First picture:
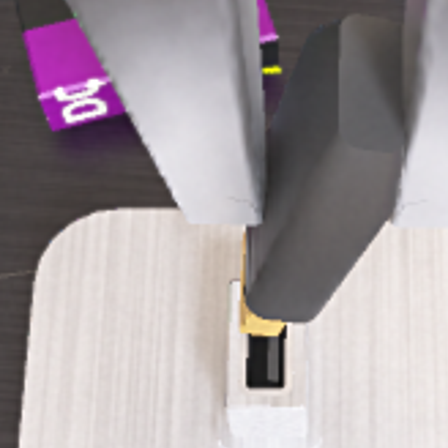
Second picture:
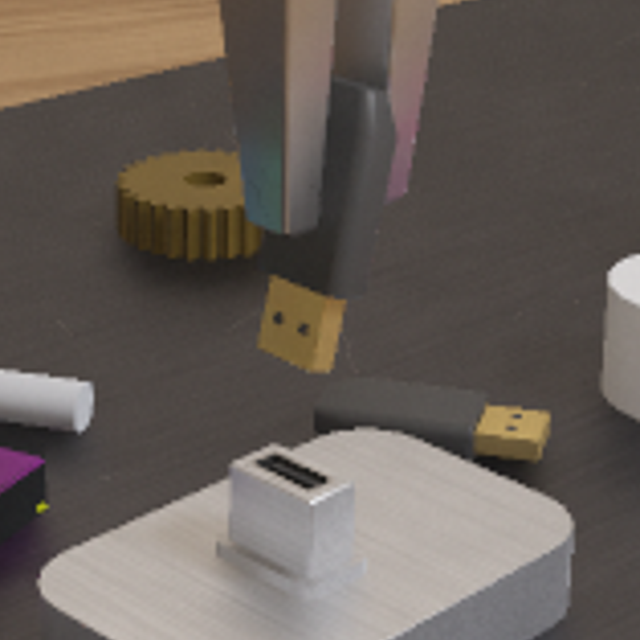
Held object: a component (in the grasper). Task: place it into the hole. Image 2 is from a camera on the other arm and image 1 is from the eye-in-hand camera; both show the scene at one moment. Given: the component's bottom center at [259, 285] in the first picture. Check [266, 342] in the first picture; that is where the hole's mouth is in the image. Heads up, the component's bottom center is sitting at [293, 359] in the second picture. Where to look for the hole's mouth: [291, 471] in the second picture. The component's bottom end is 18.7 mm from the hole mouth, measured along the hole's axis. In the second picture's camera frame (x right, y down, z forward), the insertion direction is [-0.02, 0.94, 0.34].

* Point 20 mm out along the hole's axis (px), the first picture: [259, 280]
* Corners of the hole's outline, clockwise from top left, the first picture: [248, 297], [286, 297], [285, 389], [245, 389]
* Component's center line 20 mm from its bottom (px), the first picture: [302, 207]
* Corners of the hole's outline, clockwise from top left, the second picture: [251, 463], [274, 452], [332, 480], [309, 490]
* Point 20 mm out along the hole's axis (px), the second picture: [293, 351]
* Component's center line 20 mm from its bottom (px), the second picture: [320, 230]
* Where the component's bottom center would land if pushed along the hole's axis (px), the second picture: [292, 471]
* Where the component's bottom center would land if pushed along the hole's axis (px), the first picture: [266, 343]

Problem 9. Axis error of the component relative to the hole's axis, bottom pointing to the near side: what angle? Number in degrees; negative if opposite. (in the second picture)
10

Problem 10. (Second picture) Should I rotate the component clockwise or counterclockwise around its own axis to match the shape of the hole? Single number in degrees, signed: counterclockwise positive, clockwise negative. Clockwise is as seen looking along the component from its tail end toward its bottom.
1

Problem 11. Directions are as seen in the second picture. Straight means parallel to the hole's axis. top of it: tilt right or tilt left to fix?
left

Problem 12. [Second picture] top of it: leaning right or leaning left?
right
